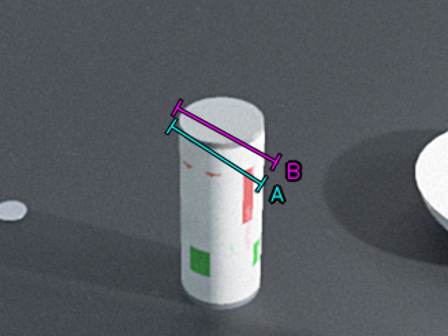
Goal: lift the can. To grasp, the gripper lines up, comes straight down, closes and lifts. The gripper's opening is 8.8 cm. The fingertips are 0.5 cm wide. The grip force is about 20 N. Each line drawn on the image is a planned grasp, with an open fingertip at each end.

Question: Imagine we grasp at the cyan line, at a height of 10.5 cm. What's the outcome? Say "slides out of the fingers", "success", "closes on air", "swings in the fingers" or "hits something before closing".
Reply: success
